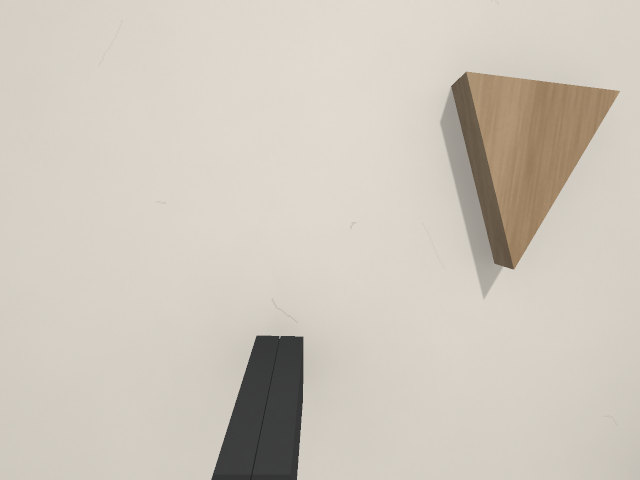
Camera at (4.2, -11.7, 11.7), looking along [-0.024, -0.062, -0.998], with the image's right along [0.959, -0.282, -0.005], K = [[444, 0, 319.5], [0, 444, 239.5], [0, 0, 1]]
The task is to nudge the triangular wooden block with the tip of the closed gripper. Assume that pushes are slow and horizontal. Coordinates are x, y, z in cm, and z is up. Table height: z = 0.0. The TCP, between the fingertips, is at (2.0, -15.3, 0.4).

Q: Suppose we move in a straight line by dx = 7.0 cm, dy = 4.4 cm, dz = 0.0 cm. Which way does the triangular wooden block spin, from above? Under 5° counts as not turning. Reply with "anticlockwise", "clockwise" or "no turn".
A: clockwise

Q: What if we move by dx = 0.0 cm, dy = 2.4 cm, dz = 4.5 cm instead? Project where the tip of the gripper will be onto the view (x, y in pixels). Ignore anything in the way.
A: (209, 319)
